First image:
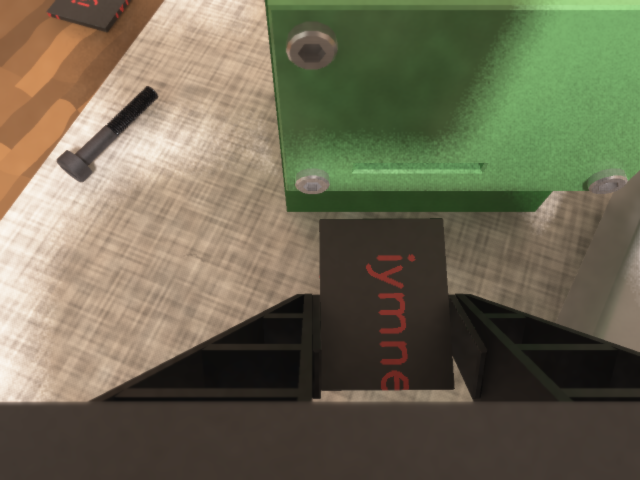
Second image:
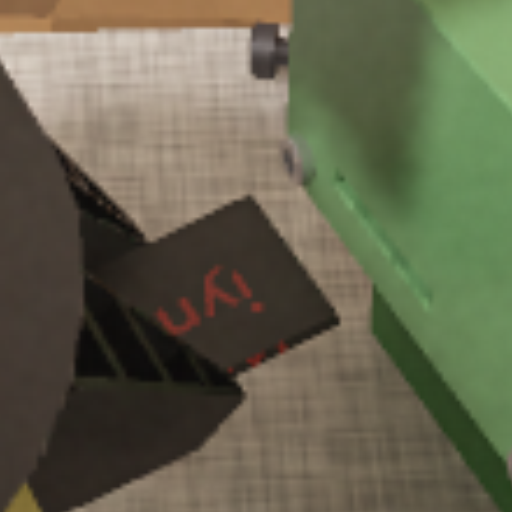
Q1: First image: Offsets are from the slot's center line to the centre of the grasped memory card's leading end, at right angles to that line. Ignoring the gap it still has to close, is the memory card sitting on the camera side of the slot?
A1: No
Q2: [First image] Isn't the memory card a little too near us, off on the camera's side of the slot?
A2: No
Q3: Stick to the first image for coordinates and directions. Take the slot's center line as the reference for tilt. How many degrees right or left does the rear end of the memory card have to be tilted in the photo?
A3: 2° right.
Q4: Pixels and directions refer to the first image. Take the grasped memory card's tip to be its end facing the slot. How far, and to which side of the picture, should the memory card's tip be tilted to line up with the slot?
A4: 2° to the left
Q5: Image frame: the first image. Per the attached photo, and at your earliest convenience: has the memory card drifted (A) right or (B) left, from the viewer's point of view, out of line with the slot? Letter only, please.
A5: B
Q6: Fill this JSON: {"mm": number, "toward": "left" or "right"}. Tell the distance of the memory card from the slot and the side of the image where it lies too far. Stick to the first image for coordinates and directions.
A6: {"mm": 8, "toward": "left"}
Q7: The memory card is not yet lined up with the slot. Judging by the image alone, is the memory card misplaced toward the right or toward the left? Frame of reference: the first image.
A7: Toward the left
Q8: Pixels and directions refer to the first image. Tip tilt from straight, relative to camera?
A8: 12° toward the camera.
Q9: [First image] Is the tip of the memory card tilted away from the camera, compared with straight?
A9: No
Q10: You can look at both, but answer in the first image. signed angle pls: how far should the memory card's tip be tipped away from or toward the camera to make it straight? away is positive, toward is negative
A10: +12°
